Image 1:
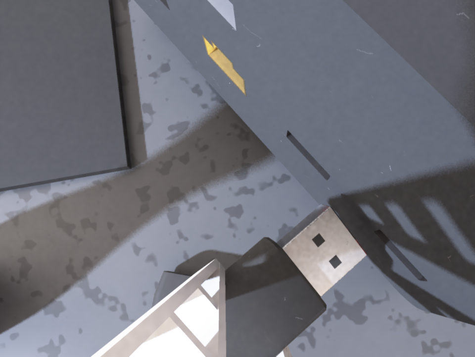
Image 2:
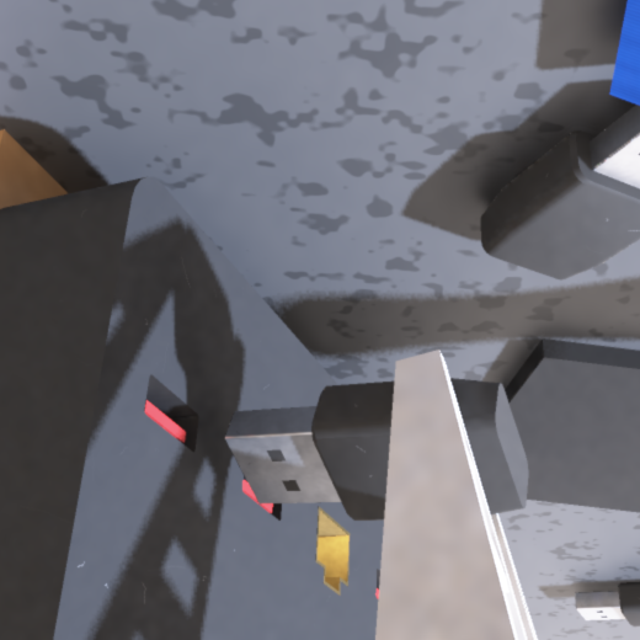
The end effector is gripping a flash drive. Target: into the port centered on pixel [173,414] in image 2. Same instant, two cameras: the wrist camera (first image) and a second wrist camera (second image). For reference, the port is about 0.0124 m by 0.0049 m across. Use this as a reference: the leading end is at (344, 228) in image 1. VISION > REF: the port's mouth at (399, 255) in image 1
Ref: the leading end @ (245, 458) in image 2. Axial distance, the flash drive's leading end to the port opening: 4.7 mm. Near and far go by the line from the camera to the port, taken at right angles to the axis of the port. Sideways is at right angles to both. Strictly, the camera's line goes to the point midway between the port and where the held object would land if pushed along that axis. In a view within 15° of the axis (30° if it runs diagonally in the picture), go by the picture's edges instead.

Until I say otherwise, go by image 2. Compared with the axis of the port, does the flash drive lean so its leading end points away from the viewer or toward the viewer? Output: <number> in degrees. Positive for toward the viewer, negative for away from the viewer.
-0.9
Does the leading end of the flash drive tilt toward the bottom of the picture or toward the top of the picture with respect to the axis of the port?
Up
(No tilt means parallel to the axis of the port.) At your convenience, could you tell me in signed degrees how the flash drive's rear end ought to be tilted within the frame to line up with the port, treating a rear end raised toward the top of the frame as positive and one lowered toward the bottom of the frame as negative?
+2.4°
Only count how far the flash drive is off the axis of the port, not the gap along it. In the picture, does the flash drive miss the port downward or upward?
It misses downward in the picture.
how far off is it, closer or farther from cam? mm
farther, 9 mm
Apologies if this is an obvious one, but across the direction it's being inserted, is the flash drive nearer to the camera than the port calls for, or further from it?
further
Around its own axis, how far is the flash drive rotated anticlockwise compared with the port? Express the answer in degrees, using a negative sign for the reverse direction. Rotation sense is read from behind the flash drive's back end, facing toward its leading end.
-20.6
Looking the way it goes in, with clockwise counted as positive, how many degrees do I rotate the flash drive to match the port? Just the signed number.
-20.6
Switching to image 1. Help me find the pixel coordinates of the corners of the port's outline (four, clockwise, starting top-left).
(373, 231), (379, 229), (428, 281), (418, 280)
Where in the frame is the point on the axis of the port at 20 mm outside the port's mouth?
(321, 326)
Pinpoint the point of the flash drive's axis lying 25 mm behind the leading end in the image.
(243, 318)
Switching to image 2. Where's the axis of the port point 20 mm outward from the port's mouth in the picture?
(330, 396)
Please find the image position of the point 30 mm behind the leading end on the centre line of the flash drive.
(488, 447)
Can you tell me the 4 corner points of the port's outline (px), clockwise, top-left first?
(150, 373), (199, 415), (194, 453), (144, 412)
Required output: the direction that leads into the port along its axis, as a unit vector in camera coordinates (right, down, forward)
[-0.90, 0.18, 0.39]
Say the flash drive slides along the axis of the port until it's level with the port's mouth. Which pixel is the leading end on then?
(211, 461)
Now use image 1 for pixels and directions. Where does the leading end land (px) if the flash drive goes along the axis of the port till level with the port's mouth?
(363, 212)
